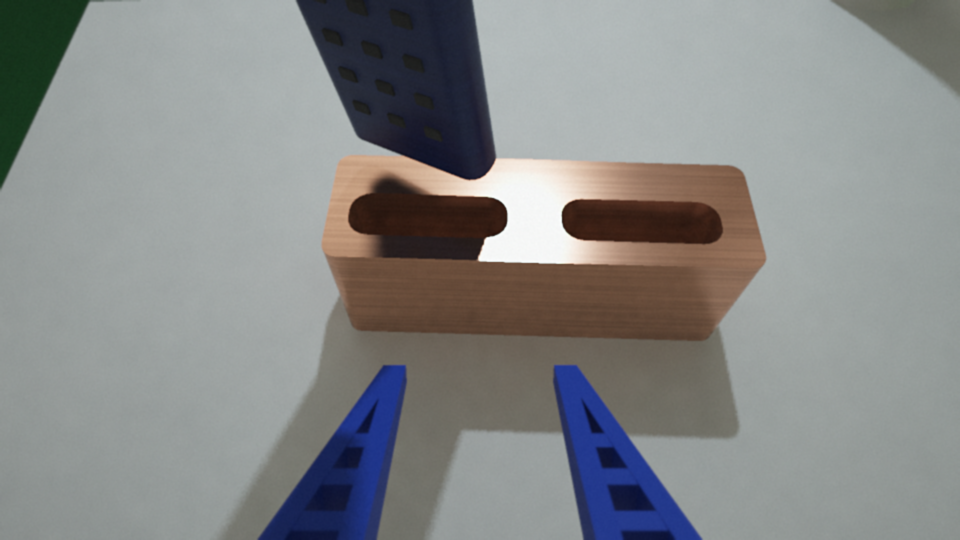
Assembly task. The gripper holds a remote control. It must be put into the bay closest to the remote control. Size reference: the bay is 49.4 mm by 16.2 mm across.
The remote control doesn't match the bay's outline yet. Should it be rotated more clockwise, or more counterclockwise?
It should be rotated more counterclockwise.

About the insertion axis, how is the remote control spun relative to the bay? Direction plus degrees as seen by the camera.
CW 28°

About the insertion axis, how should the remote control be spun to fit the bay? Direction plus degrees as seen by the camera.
CCW 28°

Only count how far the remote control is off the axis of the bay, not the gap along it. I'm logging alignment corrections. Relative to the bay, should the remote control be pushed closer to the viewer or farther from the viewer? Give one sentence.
It should be pushed closer to the viewer.

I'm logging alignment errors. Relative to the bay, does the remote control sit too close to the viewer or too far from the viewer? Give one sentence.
It sits too far from the viewer.

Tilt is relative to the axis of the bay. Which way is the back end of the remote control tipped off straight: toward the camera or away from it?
The back end is tipped toward the camera.

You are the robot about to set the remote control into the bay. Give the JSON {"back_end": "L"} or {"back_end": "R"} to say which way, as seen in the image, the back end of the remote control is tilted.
{"back_end": "L"}

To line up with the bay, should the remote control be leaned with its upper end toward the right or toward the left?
Its upper end should be leaned toward the right.

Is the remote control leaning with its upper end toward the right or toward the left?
Its upper end is leaning toward the left.
